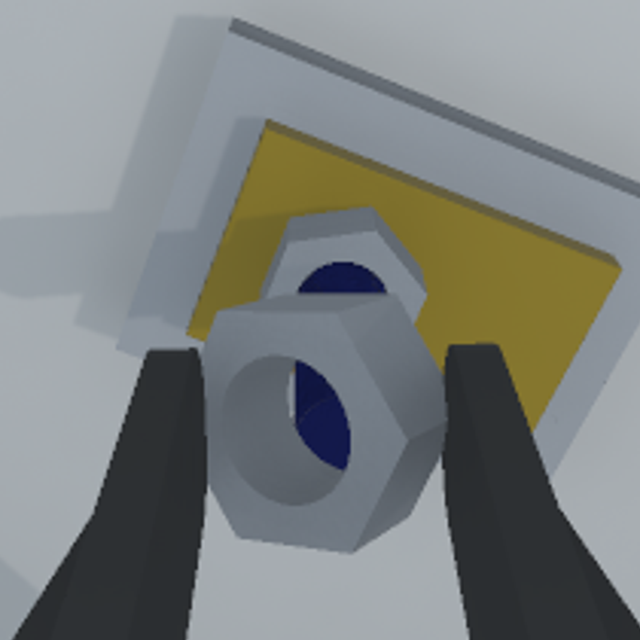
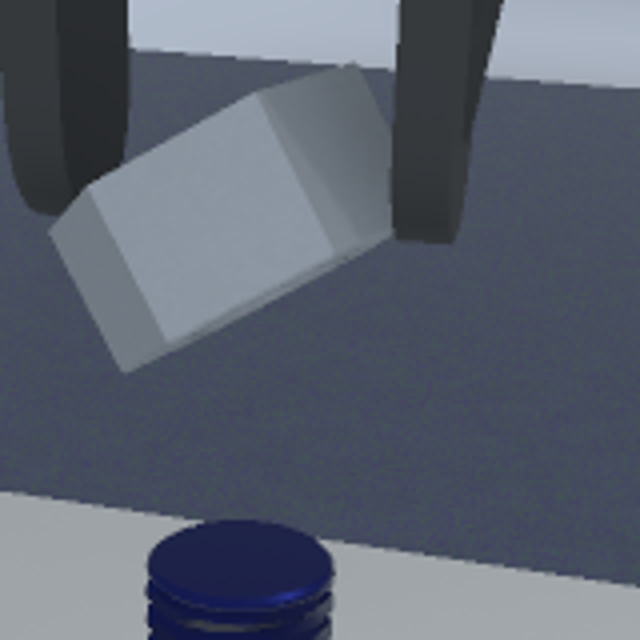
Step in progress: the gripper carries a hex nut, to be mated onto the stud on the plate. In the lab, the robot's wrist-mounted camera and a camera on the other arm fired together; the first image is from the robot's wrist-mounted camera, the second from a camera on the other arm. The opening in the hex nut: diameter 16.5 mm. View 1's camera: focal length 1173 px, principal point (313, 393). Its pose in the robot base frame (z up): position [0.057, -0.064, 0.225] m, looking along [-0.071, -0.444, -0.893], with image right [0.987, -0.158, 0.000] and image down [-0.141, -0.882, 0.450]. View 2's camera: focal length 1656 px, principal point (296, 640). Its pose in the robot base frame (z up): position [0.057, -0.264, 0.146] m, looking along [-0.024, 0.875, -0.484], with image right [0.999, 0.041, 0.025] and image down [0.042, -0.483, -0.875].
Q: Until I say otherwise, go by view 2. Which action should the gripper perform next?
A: Tilt the hex nut's back end 28° to the right and 19° nearer to the camera, pivoting on its leading end. Move the hex nut 2.4 mm to the left and 15.4 mm nearer to the camera. Then slide it straight on.
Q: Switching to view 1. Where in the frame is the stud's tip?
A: (349, 447)
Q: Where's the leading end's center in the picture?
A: (347, 403)
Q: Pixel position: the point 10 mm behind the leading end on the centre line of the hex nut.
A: (301, 423)
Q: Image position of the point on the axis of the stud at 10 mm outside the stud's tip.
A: (352, 486)
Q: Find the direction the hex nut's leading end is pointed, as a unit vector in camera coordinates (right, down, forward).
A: [0.52, -0.21, 0.83]
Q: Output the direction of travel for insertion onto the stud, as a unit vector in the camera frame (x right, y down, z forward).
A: [0.00, -0.45, 0.89]
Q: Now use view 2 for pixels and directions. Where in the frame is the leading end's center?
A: (272, 295)
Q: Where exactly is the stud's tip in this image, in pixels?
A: (240, 557)
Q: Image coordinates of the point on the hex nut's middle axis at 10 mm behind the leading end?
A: (218, 187)
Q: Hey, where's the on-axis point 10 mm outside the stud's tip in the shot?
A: (241, 443)
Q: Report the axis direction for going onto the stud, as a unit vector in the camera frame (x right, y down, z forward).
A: [-0.02, 0.87, 0.48]
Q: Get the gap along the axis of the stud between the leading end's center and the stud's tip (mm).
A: 17.3
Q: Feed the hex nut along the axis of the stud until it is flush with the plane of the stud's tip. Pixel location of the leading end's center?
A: (269, 482)
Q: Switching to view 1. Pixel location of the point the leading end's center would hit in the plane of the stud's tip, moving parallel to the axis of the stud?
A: (344, 342)
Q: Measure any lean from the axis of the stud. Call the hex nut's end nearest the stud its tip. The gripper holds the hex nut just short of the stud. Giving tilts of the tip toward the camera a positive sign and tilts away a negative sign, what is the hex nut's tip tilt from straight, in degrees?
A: -15°
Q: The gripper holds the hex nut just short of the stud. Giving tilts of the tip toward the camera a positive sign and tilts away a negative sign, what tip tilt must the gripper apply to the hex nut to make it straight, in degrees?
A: +15°
